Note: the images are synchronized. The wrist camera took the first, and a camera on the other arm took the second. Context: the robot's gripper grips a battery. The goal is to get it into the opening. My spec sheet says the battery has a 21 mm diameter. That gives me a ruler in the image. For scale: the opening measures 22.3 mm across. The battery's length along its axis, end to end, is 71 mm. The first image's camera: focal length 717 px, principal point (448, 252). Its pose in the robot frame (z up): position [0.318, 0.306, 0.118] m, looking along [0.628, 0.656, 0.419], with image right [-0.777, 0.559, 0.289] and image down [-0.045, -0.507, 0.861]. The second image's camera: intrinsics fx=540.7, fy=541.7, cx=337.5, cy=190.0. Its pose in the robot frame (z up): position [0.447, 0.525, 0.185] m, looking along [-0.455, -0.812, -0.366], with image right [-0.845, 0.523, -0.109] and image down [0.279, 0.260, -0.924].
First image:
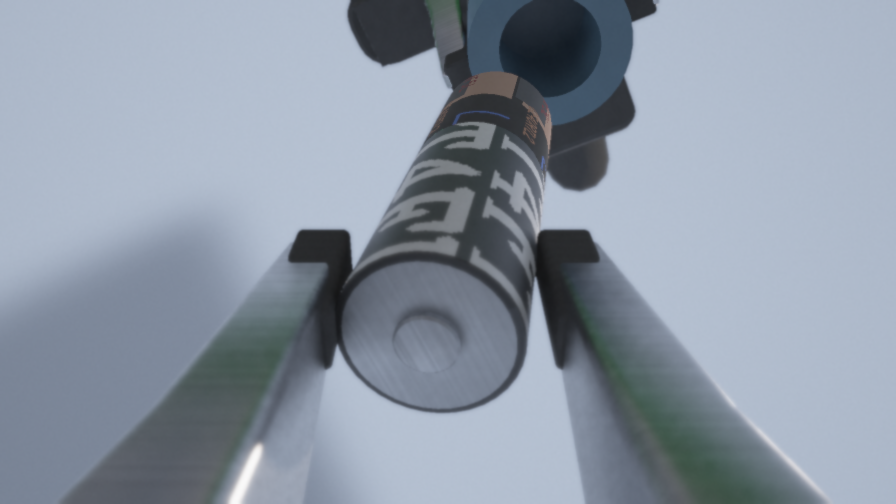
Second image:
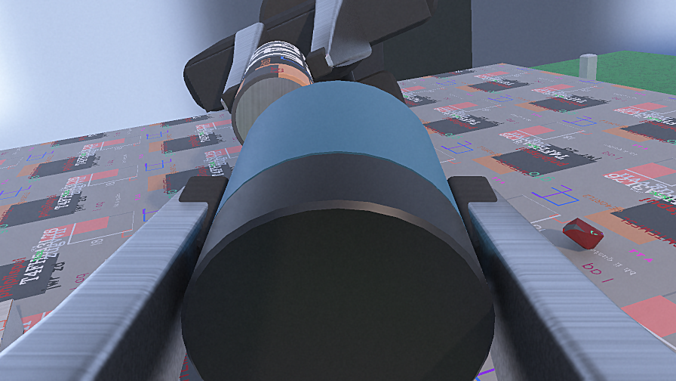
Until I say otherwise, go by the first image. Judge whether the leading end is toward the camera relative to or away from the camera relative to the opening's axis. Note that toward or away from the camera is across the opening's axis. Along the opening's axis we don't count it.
Away
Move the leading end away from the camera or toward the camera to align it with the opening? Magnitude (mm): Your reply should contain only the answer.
Toward, 2.9 mm
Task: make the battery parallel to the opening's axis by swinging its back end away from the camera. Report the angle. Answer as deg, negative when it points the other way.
6
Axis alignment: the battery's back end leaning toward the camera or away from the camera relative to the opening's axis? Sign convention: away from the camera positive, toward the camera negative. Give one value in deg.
-6
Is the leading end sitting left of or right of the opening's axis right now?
Left
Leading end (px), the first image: (495, 125)
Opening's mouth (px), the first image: (549, 48)
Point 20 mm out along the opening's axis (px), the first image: (559, 80)
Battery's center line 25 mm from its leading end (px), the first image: (479, 176)
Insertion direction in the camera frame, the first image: [0.02, -0.54, 0.84]
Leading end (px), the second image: (277, 119)
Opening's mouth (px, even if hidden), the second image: (338, 177)
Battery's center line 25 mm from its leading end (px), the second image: (277, 97)
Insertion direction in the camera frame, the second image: [0.00, 0.47, -0.88]
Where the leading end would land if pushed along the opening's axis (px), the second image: (261, 174)
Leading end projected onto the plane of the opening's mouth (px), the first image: (491, 75)
